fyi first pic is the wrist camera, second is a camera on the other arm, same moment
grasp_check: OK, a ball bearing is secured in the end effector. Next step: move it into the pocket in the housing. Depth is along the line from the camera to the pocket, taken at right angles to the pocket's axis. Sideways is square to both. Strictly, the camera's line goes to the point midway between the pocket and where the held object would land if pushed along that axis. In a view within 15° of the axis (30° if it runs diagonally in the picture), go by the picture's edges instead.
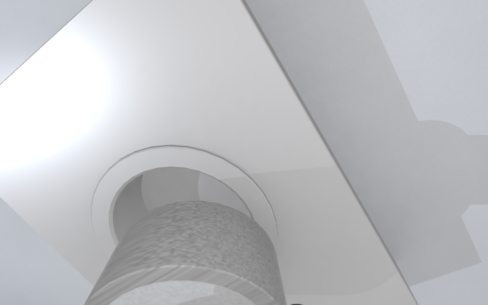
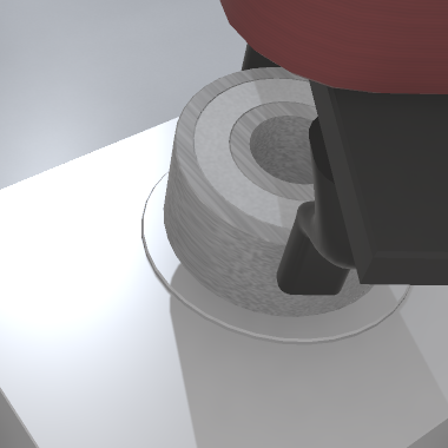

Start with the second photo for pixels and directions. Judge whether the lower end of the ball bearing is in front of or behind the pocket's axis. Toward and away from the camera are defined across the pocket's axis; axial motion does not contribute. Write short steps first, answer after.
The second photo: leading end at (273, 220), pocket at (276, 230)
The first photo: leading end at (197, 270), pocket at (182, 234)
Let g be the gap along the axis, d the offset away from the second photo's camera, and s the offset to the right in the second photo
s ≈ -1.0 mm
In the second photo it looks 1.8 mm out along the axis: 0.71 g + 0.7 d = 1.8
In the first photo it looks 7.9 mm across the axis (right is positive): -0.99 d - 0.11 s = 7.9
Solving: g = 10.3 mm, d = -7.9 mm
=> in front
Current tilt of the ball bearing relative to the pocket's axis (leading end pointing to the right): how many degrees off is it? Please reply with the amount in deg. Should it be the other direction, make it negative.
-3
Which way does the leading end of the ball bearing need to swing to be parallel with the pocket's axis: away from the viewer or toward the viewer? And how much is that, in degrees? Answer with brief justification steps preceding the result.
If it were straight, the ball bearing would be seen about 46° from end-on
It's seen about 39° from end-on
Its rear end leans 46 - 39 = 7° toward the viewer, so its leading end points away from the viewer
=> 7° toward
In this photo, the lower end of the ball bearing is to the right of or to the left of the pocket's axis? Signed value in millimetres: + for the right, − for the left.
-1.0
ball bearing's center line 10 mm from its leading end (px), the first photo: (192, 300)
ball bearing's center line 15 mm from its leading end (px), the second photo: (288, 173)
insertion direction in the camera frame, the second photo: [-0.01, 0.76, 0.65]
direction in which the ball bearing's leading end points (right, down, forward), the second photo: [-0.03, 0.67, 0.75]
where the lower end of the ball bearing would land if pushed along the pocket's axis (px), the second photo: (265, 254)
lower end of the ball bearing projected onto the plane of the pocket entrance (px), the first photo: (205, 244)
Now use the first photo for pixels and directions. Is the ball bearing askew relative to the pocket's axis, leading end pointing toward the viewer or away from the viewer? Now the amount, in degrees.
4° away
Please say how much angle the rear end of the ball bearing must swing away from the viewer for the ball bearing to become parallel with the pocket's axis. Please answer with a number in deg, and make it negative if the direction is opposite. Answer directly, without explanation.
4
